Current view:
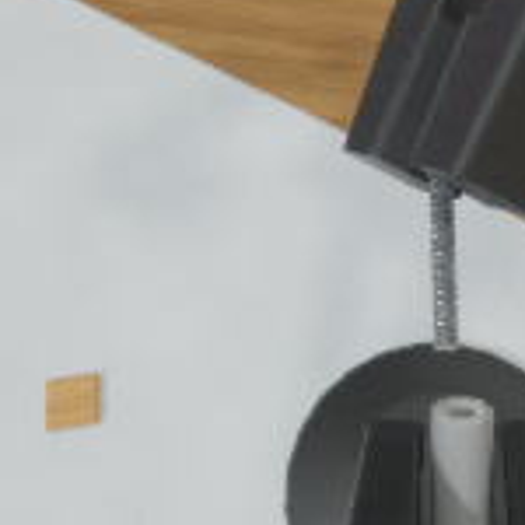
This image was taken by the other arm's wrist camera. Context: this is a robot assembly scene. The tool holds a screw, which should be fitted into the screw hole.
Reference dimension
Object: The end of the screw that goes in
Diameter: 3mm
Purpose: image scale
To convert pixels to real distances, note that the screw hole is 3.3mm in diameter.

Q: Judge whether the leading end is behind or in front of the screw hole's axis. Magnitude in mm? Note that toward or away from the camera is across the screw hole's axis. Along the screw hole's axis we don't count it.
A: in front, 1.9 mm
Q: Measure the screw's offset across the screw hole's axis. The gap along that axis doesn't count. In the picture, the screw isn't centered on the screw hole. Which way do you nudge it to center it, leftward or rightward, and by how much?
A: Rightward, 1.8 mm
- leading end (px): (446, 346)
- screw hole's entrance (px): (462, 408)
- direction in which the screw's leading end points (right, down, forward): [0.04, 0.99, 0.14]
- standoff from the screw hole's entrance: 8.2 mm
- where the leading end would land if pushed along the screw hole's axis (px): (446, 414)
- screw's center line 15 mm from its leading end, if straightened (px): (446, 217)
